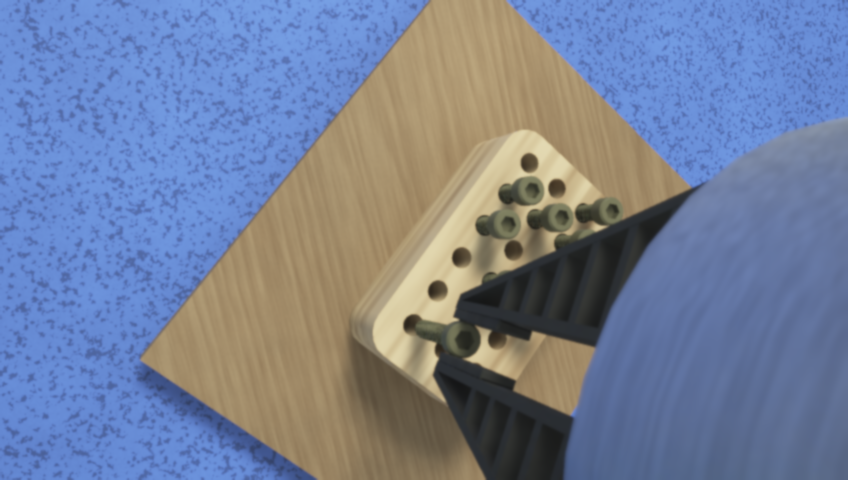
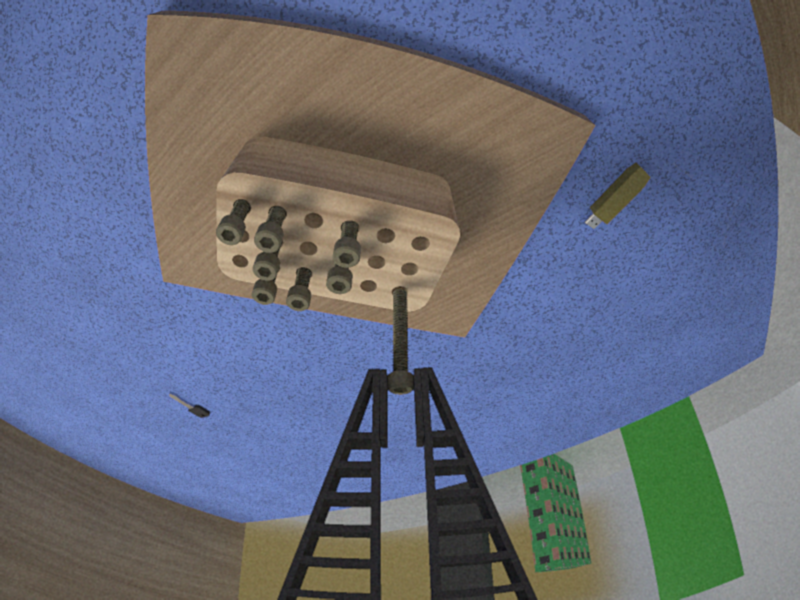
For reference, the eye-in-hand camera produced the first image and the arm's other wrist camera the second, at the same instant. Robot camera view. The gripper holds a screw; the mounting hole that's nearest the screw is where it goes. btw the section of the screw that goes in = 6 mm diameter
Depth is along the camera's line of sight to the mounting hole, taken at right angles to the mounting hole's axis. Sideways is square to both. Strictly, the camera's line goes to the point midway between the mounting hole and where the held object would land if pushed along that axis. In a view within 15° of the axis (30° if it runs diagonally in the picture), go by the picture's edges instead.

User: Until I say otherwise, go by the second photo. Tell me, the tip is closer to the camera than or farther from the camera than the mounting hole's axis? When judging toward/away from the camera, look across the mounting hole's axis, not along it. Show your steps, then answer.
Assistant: The second photo: tip at (400, 292), mounting hole at (399, 292)
The first photo: tip at (423, 328), mounting hole at (413, 325)
Let g be the gap along the axis, d the offset away from the second photo's camera, and s the offset to the right in the second photo
s ≈ 0.1 mm
In the second photo it looks 0.2 mm out along the axis: 0.71 g + 0.7 d = 0.2
In the first photo it looks 3.4 mm out along the axis: 0.35 g - 0.94 d = 3.4
Solving: g = 2.8 mm, d = -2.6 mm
Final answer: Closer

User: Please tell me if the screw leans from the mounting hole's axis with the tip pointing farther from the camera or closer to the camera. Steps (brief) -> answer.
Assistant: Tip at (400, 292)
30 mm back along its center line: (400, 357)
If it were straight, that would be at (401, 352)
The difference has a component of 5.8 px farther from the camera
At about 1.59 px/mm, that's 5.8 / 1.59 = 3.6 mm
Its rear end leans asin(3.6 / 30) = 7° that way, so its tip points closer to the camera
Final answer: Closer

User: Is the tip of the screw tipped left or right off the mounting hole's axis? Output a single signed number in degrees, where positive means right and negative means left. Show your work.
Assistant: Tip at (400, 292)
30 mm back along its center line: (400, 357)
If it were straight, that would be at (401, 352)
The difference has a component of 1.5 px left
At about 2.76 px/mm, that's 1.5 / 2.76 = 0.5 mm
Its rear end leans asin(0.5 / 30) = 1° that way, so its tip points right
Final answer: 1
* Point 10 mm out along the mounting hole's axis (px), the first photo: (424, 328)
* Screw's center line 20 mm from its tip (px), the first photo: (440, 333)
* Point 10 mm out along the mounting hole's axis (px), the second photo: (400, 309)
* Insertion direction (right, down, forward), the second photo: [-0.02, -0.73, 0.69]
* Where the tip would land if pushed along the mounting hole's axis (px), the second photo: (400, 287)
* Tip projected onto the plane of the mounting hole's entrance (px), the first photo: (420, 327)
